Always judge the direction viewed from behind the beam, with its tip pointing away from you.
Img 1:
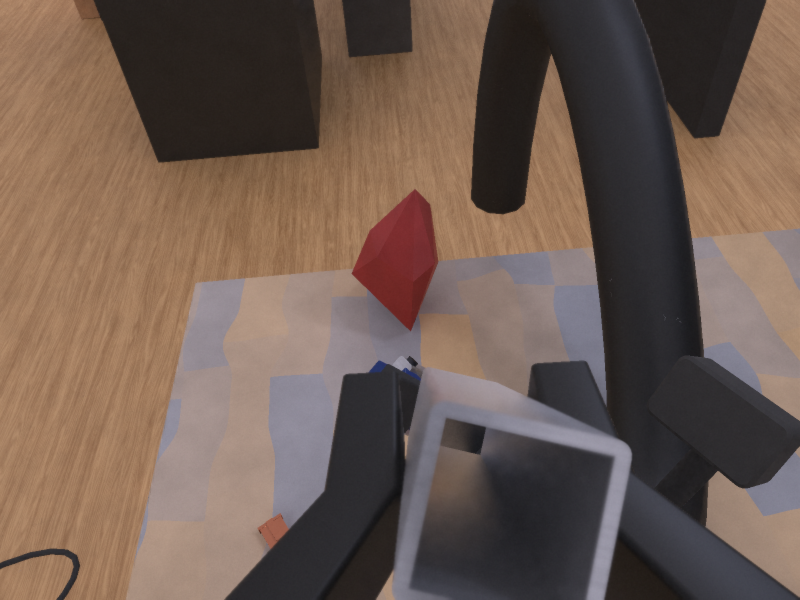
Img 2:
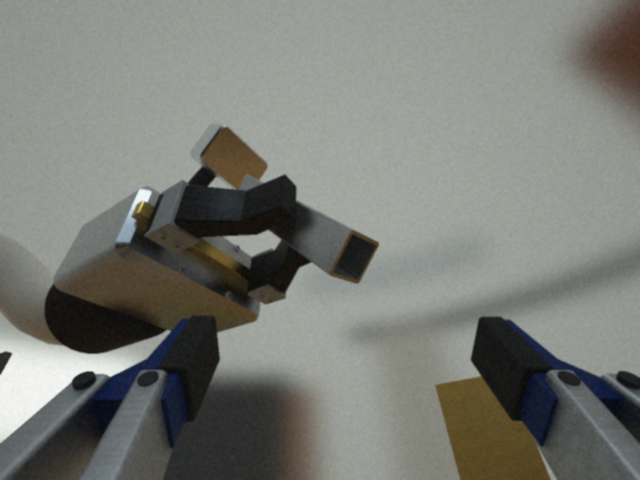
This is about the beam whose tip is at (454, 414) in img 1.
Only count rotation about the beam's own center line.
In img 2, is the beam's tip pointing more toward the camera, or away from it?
Toward
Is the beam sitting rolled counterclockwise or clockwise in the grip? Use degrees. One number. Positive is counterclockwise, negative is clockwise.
-15.9
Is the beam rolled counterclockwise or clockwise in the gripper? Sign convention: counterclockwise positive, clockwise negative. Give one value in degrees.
-15.9
